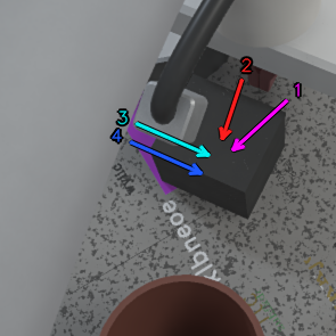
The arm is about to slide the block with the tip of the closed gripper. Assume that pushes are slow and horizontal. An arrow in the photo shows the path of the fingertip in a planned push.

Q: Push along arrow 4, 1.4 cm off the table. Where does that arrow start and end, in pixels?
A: From (131, 142) to (200, 172)

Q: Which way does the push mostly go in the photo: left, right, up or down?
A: right

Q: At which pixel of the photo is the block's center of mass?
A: (221, 147)

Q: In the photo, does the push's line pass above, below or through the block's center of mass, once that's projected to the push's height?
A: Below it

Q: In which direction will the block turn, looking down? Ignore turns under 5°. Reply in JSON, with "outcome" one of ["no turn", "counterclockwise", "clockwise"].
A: {"outcome": "counterclockwise"}
